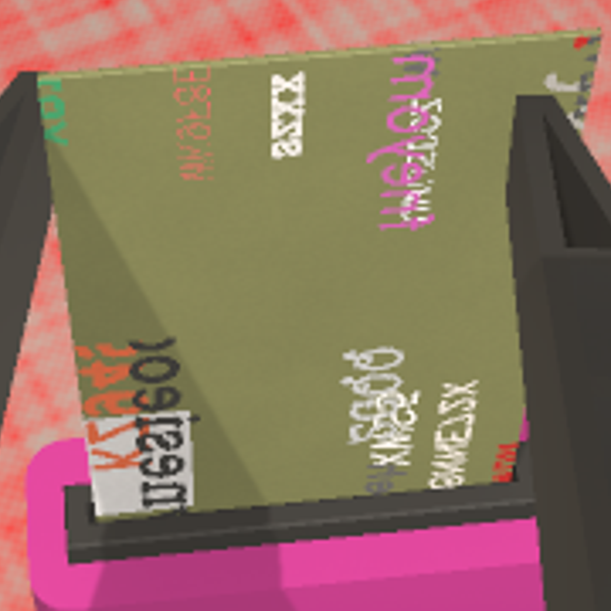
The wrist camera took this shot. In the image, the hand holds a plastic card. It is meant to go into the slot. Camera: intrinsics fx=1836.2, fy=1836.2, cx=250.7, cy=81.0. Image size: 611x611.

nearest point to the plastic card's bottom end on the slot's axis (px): (303, 491)
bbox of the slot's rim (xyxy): [86, 460, 518, 524]
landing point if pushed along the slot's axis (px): (304, 499)
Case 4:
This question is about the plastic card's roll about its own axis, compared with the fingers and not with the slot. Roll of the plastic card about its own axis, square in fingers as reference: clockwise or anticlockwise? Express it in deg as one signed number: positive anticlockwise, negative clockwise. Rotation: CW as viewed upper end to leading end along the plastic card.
9
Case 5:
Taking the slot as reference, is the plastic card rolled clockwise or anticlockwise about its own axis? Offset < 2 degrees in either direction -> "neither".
neither
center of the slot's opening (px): (303, 491)
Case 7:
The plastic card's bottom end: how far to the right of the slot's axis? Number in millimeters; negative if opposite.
0.2
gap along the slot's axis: 0.2 mm
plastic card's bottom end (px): (304, 498)
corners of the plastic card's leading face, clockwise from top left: (107, 515), (498, 476), (499, 482), (107, 521)
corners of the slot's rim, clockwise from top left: (86, 502), (513, 460), (518, 481), (87, 524)
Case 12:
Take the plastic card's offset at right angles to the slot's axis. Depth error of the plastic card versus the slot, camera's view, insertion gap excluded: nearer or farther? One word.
nearer
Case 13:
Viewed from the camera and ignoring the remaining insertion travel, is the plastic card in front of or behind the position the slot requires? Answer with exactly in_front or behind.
in_front
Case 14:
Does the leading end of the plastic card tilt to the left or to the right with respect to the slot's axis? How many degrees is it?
0 degrees
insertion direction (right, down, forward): [0.00, 0.66, 0.75]
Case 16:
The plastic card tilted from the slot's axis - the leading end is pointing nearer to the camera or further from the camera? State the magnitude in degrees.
0 degrees
